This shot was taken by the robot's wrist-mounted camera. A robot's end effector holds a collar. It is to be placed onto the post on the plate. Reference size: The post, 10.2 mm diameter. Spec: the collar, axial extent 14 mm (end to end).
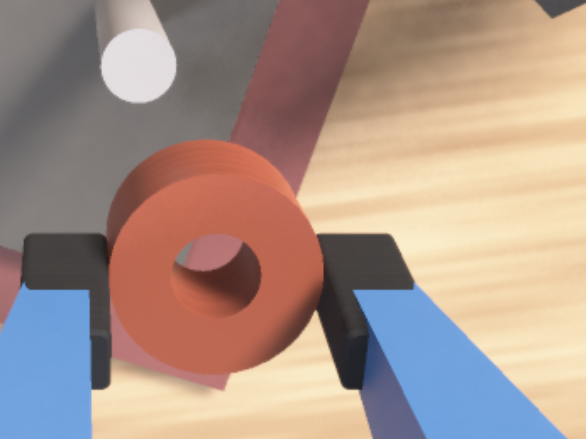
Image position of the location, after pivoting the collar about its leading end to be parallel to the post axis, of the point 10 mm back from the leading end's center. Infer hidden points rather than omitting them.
x=212, y=260
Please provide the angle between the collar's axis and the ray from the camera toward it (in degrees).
23 deg
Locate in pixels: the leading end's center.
x=203, y=232
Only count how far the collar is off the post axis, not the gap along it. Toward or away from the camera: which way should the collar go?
Toward the camera
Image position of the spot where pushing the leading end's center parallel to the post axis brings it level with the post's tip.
x=201, y=226
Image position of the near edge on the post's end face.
x=127, y=30
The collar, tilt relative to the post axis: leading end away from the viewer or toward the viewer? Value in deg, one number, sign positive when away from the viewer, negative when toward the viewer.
-2
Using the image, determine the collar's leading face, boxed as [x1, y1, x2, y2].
[106, 139, 300, 322]
